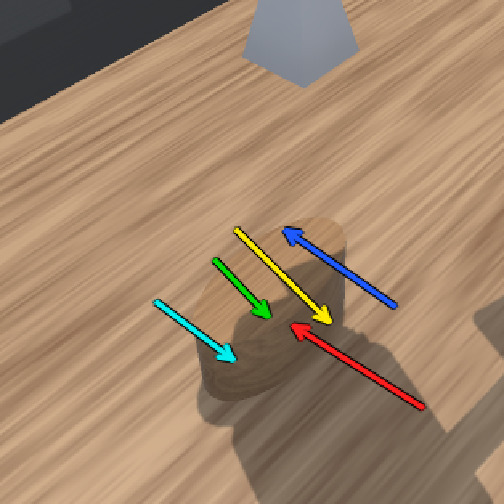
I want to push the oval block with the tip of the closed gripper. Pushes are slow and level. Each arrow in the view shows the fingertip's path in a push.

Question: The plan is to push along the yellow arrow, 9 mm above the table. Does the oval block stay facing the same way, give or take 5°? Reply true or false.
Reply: false
